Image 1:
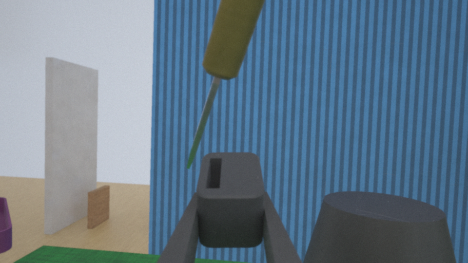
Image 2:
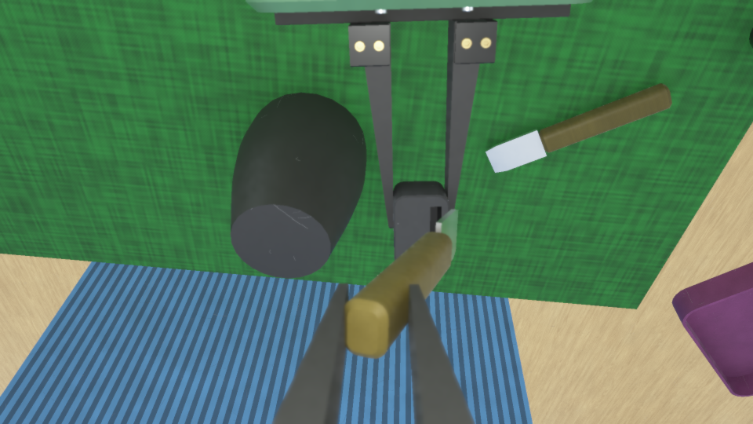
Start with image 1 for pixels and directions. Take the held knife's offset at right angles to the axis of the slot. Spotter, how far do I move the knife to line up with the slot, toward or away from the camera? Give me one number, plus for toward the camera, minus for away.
-4.2 mm

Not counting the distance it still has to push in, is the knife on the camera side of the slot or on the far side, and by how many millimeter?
On the camera side, 4.2 mm.

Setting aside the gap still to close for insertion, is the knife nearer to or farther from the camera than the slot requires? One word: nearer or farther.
nearer

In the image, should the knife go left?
No

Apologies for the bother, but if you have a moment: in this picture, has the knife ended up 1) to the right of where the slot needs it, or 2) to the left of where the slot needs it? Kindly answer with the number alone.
2

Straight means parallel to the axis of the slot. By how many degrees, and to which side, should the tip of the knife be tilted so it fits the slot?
18° to the right

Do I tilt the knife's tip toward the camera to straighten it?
Yes.
